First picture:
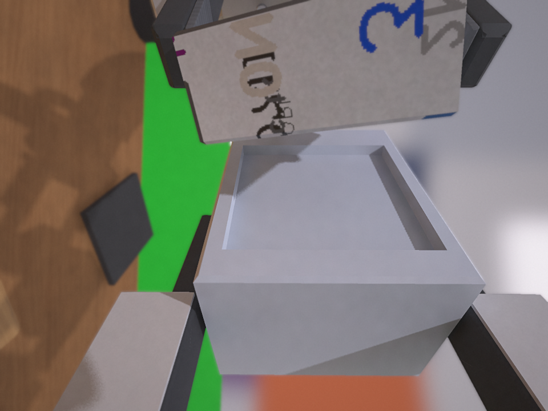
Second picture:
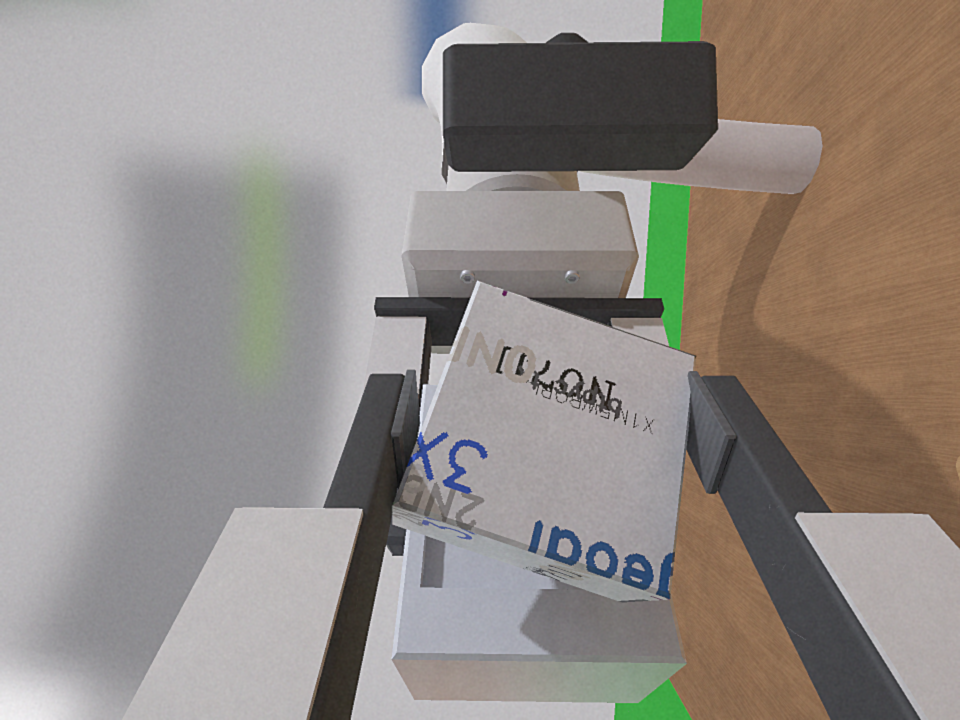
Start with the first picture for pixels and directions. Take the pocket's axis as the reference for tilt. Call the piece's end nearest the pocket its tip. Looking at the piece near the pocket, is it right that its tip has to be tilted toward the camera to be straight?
No
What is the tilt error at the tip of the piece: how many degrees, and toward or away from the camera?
14° toward the camera
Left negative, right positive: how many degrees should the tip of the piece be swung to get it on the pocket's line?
-12°
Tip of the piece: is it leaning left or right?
Right.
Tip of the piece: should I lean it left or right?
Left.
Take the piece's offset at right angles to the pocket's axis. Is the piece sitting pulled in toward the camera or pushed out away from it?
Pushed out away from the camera, 3 mm.
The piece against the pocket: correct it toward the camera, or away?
toward the camera
